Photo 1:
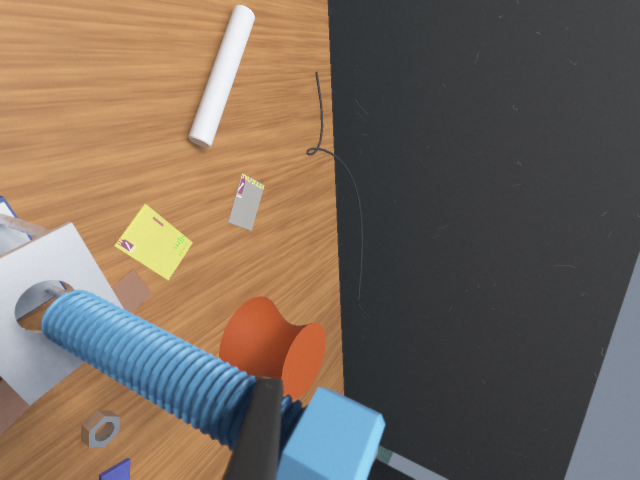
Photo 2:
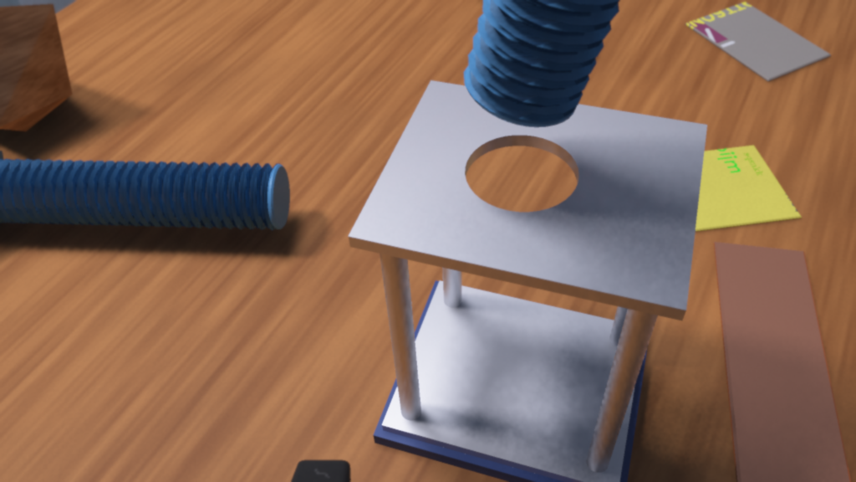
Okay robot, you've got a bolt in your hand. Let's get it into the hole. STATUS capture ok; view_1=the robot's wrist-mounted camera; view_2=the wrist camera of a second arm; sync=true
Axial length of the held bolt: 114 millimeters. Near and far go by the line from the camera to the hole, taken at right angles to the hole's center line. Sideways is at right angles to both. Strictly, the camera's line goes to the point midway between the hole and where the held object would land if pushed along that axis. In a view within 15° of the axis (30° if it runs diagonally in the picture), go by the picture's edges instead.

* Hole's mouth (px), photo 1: (47, 306)
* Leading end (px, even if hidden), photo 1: (69, 314)
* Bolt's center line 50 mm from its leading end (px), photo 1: (175, 373)
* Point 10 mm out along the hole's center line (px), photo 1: (60, 313)
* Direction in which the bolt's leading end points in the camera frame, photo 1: [-0.89, -0.30, 0.33]
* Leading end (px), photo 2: (520, 92)
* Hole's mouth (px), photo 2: (521, 171)
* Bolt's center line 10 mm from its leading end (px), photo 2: (537, 40)
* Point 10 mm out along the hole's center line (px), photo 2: (524, 128)
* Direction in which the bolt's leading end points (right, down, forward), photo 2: [-0.19, 0.66, 0.73]
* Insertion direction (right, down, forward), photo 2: [0.04, 0.67, 0.75]
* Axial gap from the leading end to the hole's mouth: 16.8 mm
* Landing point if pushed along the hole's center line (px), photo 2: (514, 167)
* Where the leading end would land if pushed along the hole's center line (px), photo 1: (47, 302)
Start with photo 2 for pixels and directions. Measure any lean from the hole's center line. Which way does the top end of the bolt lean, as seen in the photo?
Right
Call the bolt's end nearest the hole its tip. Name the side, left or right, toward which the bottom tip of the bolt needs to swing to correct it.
right
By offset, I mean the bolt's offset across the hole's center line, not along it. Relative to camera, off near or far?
Far
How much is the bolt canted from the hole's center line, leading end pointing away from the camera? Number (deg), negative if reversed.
-2
